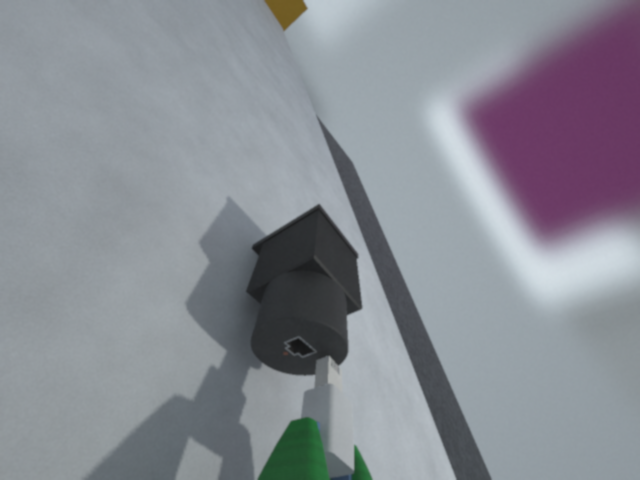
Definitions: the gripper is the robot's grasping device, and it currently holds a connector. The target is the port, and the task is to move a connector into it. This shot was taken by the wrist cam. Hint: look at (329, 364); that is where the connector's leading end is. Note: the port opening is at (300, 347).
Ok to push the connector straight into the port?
Not yet. Swing the connector's rear end 5° farther from the camera, pivoting on its tip. Roll it 2° counterclockwise, as seen from its rear end. Move the connector 13 mm left and 9 mm closer to the camera. Then push it straight in.
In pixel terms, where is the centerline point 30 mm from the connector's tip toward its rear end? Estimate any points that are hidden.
(326, 439)
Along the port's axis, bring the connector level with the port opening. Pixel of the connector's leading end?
(329, 360)
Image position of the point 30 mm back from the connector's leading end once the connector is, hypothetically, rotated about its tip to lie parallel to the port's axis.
(328, 442)
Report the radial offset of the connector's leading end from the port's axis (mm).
16 mm
